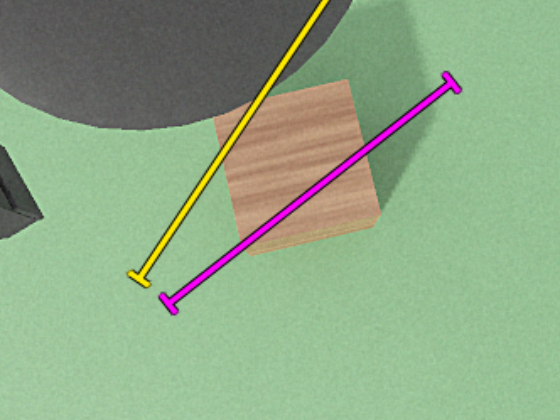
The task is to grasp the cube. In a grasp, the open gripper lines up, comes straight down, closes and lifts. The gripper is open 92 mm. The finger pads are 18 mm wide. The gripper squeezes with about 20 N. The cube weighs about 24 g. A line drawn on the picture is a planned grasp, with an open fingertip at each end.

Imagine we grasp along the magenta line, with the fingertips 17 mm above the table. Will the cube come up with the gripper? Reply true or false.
true
